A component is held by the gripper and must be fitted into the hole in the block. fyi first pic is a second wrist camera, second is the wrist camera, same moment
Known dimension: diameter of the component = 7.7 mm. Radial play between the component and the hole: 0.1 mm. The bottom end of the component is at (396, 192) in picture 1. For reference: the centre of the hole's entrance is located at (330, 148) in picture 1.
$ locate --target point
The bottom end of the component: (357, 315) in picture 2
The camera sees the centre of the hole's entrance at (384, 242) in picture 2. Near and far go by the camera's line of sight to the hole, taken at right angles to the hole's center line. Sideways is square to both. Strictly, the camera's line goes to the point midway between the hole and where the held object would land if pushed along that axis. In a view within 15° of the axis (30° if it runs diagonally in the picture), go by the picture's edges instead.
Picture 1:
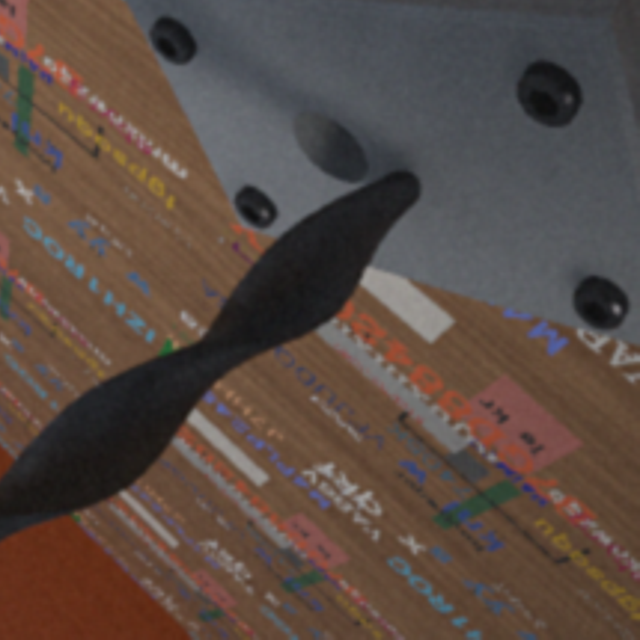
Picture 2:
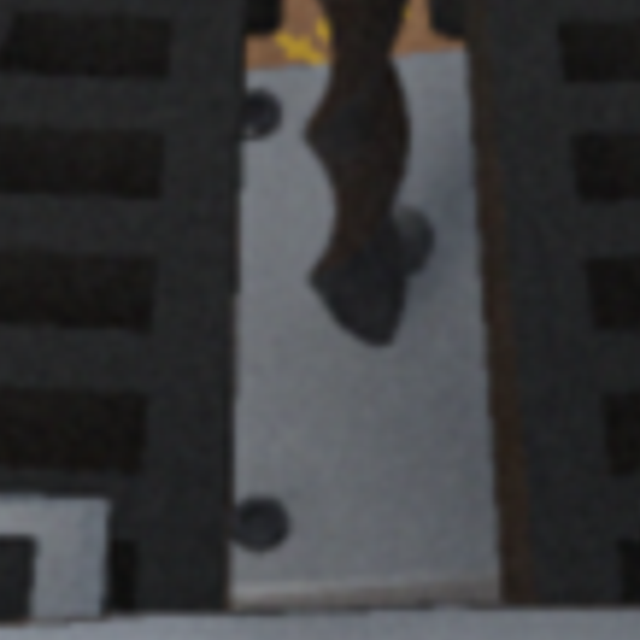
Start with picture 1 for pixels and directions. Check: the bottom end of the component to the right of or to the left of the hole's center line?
right

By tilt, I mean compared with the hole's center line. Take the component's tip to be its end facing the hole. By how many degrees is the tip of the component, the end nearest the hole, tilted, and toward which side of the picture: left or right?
9° to the right

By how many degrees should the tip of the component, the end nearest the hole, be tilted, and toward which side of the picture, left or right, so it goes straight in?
9° to the left

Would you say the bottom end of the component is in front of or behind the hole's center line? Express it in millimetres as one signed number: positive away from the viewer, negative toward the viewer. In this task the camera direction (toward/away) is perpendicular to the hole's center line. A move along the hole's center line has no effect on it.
-3.3

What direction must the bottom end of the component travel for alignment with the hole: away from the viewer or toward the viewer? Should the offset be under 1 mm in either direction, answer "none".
away

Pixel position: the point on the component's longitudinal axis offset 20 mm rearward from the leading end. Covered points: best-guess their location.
(209, 360)

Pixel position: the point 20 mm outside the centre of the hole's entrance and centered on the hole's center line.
(170, 333)

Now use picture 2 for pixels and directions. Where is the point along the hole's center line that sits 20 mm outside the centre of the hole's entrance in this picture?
(350, 115)

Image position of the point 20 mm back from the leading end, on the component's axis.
(356, 171)

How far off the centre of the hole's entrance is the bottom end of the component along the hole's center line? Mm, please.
1.1 mm

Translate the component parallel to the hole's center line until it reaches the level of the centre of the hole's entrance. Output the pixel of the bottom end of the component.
(359, 321)

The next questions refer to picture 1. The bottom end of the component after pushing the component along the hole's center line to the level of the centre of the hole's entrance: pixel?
(403, 182)

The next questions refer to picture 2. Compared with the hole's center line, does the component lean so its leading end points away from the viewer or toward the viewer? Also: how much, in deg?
3 degrees toward

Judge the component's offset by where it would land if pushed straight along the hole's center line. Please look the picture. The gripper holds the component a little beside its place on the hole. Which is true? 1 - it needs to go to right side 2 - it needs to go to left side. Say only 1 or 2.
1

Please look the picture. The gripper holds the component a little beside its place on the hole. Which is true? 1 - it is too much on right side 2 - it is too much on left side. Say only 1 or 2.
2
